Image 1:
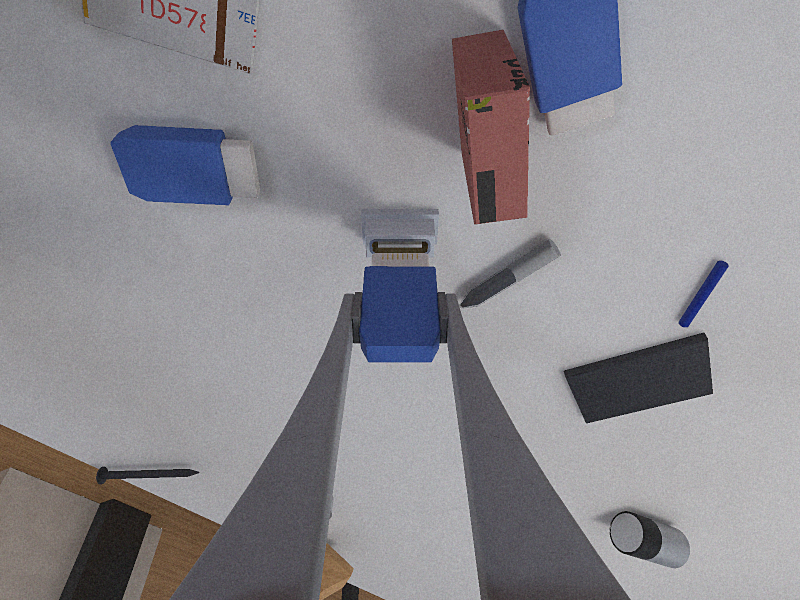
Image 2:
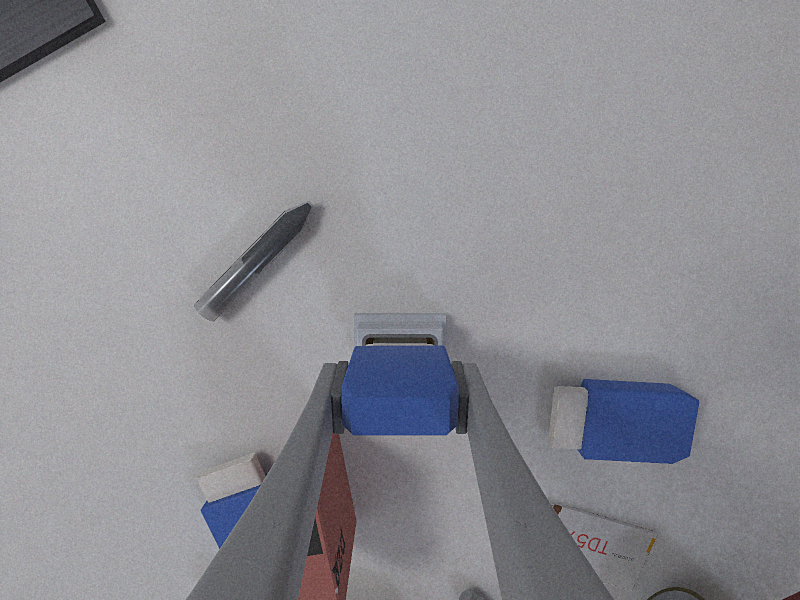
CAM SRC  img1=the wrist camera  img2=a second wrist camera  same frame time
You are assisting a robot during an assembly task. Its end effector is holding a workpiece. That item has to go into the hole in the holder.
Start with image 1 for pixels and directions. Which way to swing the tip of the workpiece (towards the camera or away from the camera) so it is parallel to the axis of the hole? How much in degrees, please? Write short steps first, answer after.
If it were straight, the workpiece would be seen about 40° from end-on
It's seen about 40° from end-on
Its back end leans 40 - 40 = 0°
So: 0 degrees
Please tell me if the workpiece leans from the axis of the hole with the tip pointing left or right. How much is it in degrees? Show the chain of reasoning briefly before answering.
Tip at x=400, y=258
30 mm back along its center line: x=400, y=314
If it were straight, that would be at x=400, y=314
The difference has a component of 0.2 px left
At about 2.9 px/mm, that's 0.2 / 2.9 = 0.1 mm
Its back end leans asin(0.1 / 30) = 0° that way
So: 0 degrees
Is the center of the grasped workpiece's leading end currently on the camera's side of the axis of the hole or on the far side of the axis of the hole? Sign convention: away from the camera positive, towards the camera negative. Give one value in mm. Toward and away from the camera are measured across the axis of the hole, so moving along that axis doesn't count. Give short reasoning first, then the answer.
Image 1: tip at x=400, y=258, hole at x=400, y=247
Image 2: tip at x=399, y=352, hole at x=399, y=346
Let g be the gap along the axis, d the offset away from image 1's camera, and s the offset to the right in image 1
s ≈ 0.0 mm
In image 1 it looks 4.3 mm out along the axis: 0.63 g + 0.78 d = 4.3
In image 2 it looks 2.0 mm out along the axis: 0.27 g - 0.96 d = 2.0
Solving: g = 7.0 mm, d = -0.1 mm
So: -0.1
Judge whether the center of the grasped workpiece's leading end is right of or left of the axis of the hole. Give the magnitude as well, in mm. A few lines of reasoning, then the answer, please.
Tip at x=400, y=258, hole at x=400, y=247
Gap along the axis ≈ 7.0 mm
Pushed straight in, it lands at x=400, y=247
Its miss has a component of 0.1 px right
Scale that way ≈ 2.52 px/mm
Offset = 0.1 / 2.52 = 0.0 mm
So: 0.0 mm
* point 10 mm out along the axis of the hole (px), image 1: x=400, y=263
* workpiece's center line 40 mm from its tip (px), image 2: x=400, y=403
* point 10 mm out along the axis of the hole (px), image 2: x=399, y=355
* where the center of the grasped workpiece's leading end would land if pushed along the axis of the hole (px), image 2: x=399, y=346
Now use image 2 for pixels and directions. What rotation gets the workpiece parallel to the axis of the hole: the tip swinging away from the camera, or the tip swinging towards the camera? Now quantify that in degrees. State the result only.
0 degrees
